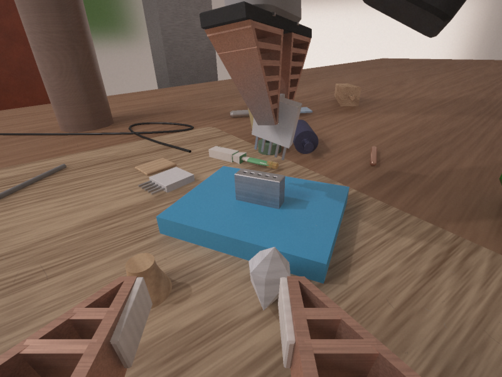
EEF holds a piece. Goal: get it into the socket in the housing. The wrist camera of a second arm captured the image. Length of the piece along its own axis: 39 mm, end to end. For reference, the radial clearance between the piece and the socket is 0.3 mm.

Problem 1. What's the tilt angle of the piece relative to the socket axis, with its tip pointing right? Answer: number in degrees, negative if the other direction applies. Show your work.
Tip at [269, 154]
20 mm back along its center line: [273, 127]
If it were straight, that would be at [269, 124]
The difference has a component of 4.5 px right
At about 1.59 px/mm, that's 4.5 / 1.59 = 2.8 mm
Its rear end leans asin(2.8 / 20) = 8° that way, so its tip points left
So: -8
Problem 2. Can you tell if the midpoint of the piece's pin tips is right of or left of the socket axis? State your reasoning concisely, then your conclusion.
Tip at [269, 154], socket at [259, 174]
Gap along the axis ≈ 6.2 mm
Pushed straight in, it lands at [269, 162]
Its miss has a component of 9.7 px right
Scale that way ≈ 1.53 px/mm
Offset = 9.7 / 1.53 = 6.3 mm
So: Right
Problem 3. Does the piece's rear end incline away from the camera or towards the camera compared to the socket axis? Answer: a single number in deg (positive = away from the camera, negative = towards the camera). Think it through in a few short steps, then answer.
If it were straight, the piece would be seen about 69° from end-on
It's seen about 55° from end-on
Its rear end leans 69 - 55 = 14° towards the camera, so its tip points away from the camera
So: -14
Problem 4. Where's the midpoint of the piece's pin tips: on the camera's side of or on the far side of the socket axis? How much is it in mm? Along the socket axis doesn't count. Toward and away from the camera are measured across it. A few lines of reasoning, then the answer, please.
Tip at [269, 154], socket at [259, 174]
Gap along the axis ≈ 6.2 mm
Pushed straight in, it lands at [269, 162]
Its miss has a component of 11.8 px away from the camera
Scale that way ≈ 0.63 px/mm
Offset = 11.8 / 0.63 = 18.7 mm
So: Far side, 18.7 mm
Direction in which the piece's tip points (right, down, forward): [-0.10, 0.73, 0.68]
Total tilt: 16°
